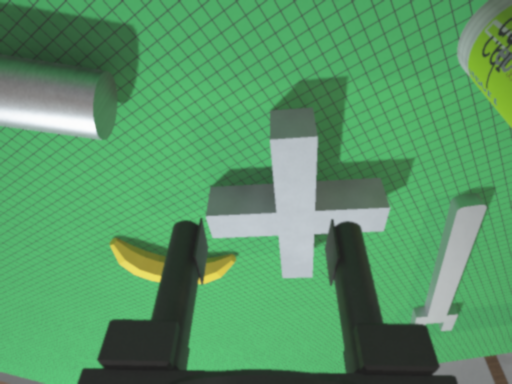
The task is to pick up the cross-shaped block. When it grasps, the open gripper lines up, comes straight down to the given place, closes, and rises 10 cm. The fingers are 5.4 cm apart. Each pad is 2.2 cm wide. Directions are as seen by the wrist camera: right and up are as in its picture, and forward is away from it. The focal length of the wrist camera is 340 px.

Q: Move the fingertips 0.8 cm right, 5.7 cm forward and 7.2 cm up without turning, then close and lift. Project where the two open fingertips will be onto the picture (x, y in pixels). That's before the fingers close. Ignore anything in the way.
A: (232, 104) and (321, 104)

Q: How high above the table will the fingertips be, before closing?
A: 1.0 cm

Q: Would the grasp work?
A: No

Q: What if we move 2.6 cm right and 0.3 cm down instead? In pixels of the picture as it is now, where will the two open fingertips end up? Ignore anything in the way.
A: (264, 238) and (387, 239)

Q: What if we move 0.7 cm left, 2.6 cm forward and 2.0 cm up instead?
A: (200, 188) and (304, 189)

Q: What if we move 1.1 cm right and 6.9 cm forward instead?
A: (237, 220) and (321, 220)

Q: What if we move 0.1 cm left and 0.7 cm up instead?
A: (204, 217) and (326, 218)

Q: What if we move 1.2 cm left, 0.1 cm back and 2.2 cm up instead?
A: (178, 183) and (300, 183)

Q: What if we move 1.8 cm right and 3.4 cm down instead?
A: (245, 308) and (367, 310)

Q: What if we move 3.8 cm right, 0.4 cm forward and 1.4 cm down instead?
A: (290, 261) and (410, 263)

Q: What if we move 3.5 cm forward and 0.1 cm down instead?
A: (215, 227) and (313, 228)
